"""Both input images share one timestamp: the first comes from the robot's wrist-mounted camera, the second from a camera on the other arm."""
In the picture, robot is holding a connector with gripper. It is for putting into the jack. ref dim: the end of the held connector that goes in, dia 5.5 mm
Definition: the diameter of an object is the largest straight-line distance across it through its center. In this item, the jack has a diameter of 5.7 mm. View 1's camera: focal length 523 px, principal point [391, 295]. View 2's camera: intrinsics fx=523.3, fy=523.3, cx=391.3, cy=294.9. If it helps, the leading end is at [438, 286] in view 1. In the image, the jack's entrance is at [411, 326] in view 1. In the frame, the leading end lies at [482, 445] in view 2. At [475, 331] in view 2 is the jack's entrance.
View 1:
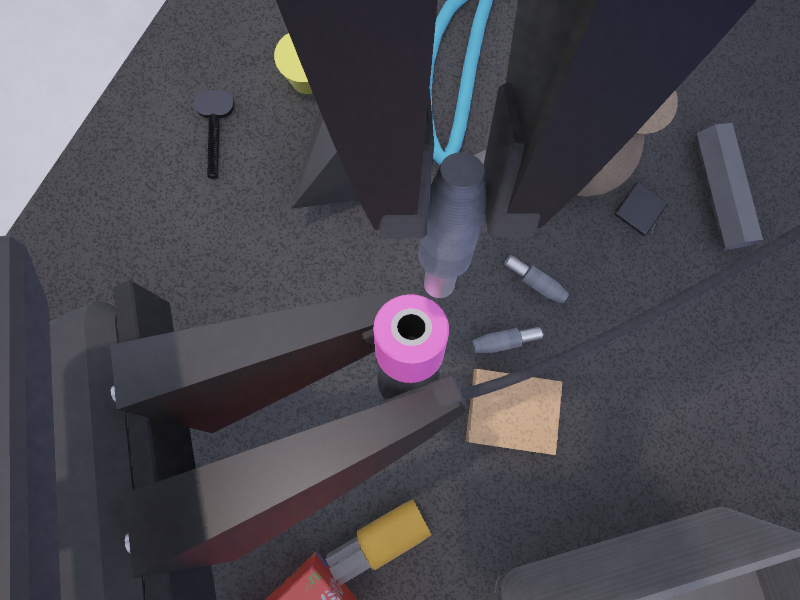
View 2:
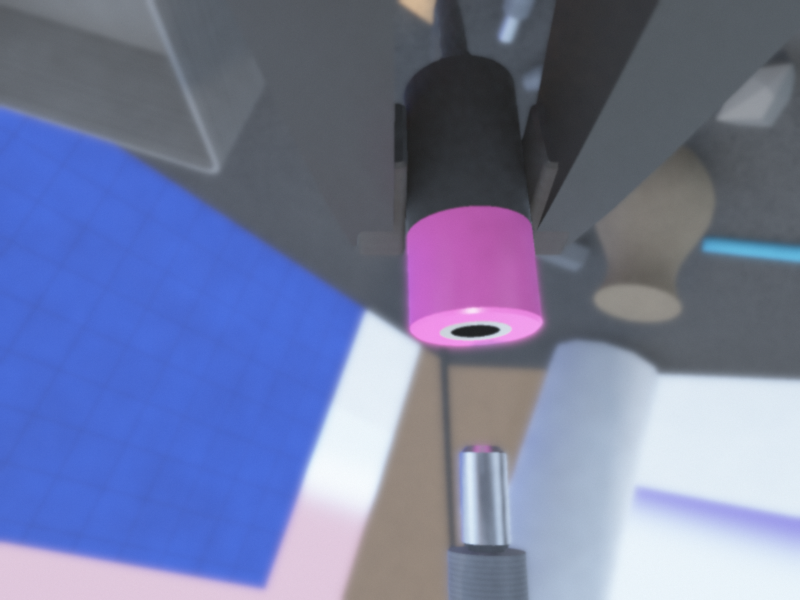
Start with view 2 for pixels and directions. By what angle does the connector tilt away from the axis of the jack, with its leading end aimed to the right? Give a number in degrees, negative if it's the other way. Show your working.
Leading end at [482, 445]
10 mm back along its center line: [486, 540]
If it were straight, that would be at [488, 540]
The difference has a component of 2.9 px to the left
At about 9.21 px/mm, that's 2.9 / 9.21 = 0.3 mm
Its back end leans asin(0.3 / 10) = 2° that way, so its leading end points to the right
Answer: 2
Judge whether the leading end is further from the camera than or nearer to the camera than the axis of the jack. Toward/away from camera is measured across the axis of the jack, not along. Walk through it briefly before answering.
View 2: leading end at [482, 445], jack at [475, 331]
View 1: leading end at [438, 286], jack at [411, 326]
Let g be the gap along the axis, d the offset away from view 2's camera, and s the offset to the right in view 2
s ≈ -0.1 mm
In view 2 it looks 13.3 mm out along the axis: 0.97 g + 0.26 d = 13.3
In view 1 it looks 4.4 mm across the axis (right is positive): 0.84 d - 0.55 s = 4.4
Solving: g = 12.3 mm, d = 5.2 mm
Answer: further
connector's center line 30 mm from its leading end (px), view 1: [460, 179]
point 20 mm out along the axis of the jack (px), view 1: [415, 276]
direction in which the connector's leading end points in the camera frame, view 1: [-0.01, 0.45, 0.89]
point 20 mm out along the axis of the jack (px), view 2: [488, 519]
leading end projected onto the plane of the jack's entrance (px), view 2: [474, 341]
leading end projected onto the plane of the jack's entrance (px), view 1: [433, 316]
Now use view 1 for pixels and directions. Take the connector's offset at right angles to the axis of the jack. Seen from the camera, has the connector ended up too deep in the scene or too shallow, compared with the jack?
Too deep
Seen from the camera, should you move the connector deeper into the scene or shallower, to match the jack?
Shallower
